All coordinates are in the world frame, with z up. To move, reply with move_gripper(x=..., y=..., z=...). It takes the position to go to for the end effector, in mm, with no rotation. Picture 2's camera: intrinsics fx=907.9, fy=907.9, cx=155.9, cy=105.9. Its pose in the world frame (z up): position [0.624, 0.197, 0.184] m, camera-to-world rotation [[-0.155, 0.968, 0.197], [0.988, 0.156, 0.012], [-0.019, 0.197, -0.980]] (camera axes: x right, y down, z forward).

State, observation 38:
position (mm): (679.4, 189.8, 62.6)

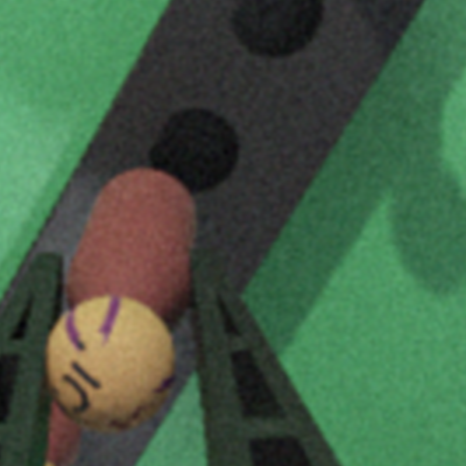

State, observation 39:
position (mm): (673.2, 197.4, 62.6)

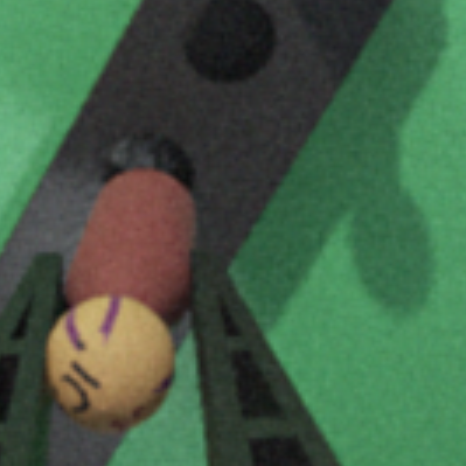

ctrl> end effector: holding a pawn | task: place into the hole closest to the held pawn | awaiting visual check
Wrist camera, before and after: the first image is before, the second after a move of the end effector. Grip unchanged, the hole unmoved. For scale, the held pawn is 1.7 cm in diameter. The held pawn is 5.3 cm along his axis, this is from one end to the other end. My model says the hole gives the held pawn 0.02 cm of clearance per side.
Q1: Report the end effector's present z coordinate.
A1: 62.6 mm
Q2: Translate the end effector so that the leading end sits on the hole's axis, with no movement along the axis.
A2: move_gripper(x=673.2, y=197.4, z=62.6)
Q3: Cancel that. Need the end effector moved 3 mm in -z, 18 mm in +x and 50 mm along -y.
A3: move_gripper(x=691.2, y=147.4, z=59.6)
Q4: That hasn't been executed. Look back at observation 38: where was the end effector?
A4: (679.4, 189.8, 62.6)
